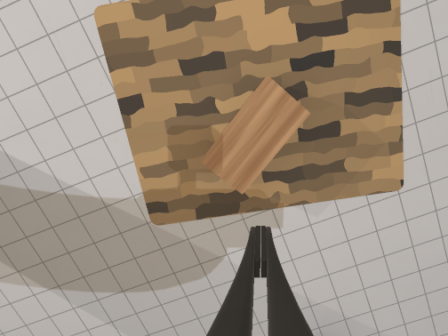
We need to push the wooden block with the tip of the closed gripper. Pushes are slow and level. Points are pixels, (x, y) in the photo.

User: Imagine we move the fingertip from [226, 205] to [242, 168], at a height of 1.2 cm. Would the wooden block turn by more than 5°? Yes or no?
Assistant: No
